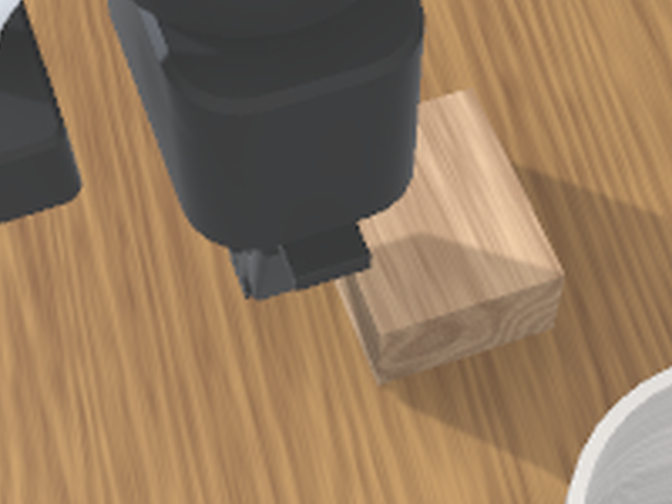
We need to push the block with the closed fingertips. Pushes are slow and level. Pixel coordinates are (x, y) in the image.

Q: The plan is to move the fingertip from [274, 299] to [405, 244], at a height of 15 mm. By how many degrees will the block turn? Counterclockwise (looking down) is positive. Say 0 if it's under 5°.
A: 0
